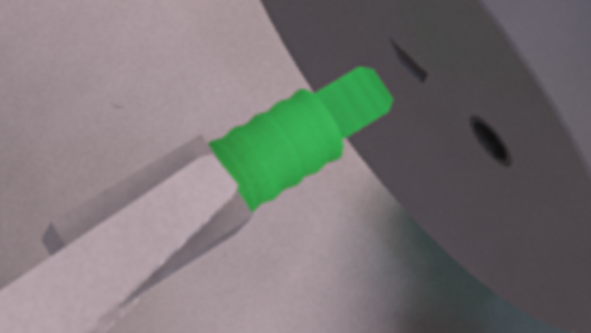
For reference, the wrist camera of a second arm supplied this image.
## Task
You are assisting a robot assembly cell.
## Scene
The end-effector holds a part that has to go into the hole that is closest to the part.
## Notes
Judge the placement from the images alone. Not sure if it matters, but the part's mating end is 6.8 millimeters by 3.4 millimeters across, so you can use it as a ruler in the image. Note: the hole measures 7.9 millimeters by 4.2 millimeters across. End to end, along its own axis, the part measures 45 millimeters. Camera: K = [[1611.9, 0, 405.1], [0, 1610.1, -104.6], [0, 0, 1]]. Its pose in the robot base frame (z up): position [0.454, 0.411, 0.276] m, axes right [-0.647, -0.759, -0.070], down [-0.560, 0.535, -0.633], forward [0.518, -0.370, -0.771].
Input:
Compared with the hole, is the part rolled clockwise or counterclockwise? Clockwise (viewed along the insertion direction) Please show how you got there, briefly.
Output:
Across its tip, its midline runs from [370, 72] to [390, 101]
Matched to the hole, that would run from [369, 76] to [391, 98]
So it's rolled about 24° clockwise
Final answer: clockwise

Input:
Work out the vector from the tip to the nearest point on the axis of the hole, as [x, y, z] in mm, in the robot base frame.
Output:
[0.2, 0.0, -0.2]

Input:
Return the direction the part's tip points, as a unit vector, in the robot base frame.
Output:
[-0.01, -0.98, -0.18]

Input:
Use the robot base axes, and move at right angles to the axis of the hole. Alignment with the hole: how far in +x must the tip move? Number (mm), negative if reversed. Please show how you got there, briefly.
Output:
Move down in the image ≈ -0.1 mm, along [-0.88, 0.00, -0.48]
Move away from the camera ≈ 0.2 mm, along [0.48, 0.00, -0.88]
x: -0.1 × -0.88 + 0.2 × 0.48 = 0.2 mm
Final answer: 0.2

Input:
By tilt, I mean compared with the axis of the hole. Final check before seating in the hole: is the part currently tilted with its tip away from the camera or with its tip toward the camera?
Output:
It is tilted with its tip 9° away from the camera.

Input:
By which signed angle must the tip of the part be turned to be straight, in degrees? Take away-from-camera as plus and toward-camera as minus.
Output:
-9°

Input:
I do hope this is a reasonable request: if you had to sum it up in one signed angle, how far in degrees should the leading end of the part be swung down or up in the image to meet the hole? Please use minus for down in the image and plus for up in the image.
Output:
+5°

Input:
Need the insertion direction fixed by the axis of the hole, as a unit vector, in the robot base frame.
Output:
[0.00, -1.00, 0.00]

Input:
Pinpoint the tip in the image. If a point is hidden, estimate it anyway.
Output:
[380, 87]

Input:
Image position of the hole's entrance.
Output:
[409, 64]

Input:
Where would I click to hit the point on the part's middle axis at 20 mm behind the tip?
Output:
[253, 163]

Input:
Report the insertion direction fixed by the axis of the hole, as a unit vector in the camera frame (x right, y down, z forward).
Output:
[0.76, -0.53, 0.37]

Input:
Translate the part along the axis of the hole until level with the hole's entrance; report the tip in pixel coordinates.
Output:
[410, 64]

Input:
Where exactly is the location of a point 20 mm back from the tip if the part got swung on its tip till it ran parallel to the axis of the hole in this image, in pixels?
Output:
[256, 180]
